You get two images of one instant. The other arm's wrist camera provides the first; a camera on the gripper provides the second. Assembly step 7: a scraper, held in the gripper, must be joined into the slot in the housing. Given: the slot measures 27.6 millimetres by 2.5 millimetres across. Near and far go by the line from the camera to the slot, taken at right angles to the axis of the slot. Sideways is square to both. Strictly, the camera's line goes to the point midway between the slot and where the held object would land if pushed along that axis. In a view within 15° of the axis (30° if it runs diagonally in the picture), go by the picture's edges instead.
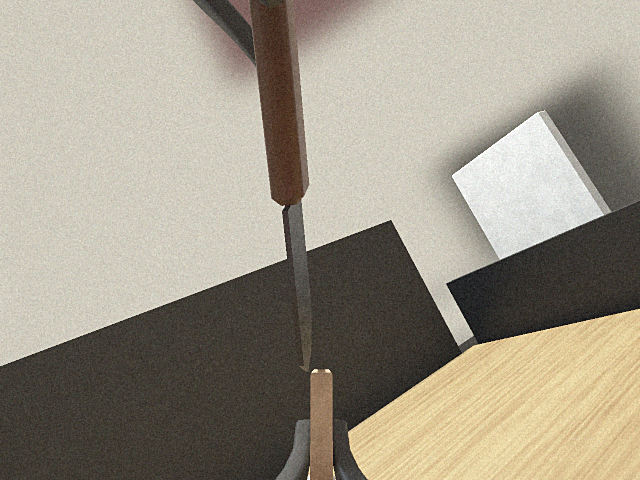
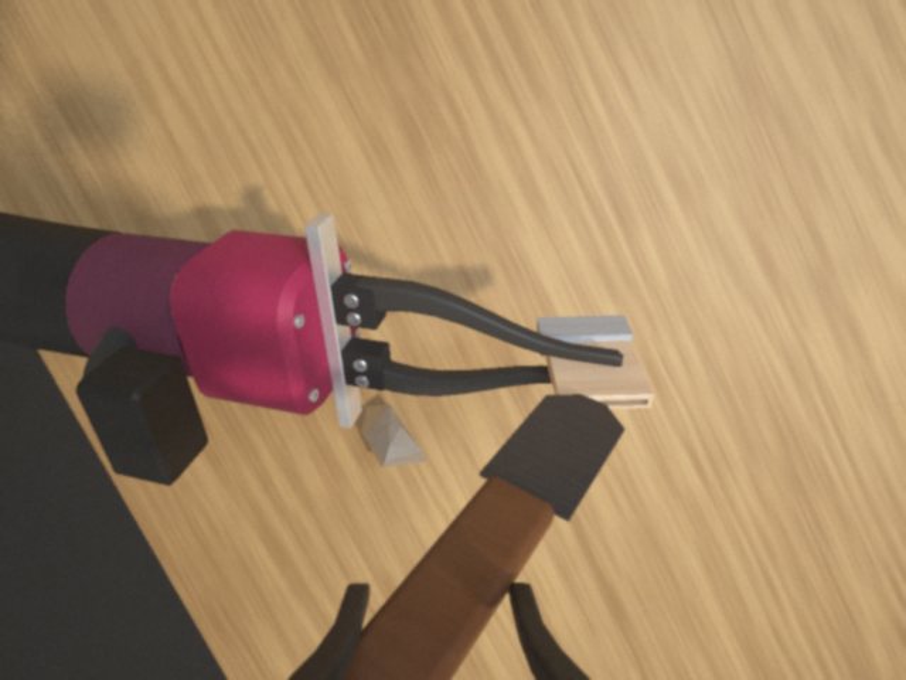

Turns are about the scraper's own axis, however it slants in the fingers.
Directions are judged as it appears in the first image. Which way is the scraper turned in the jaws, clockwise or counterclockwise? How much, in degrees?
Clockwise, 3.6 degrees
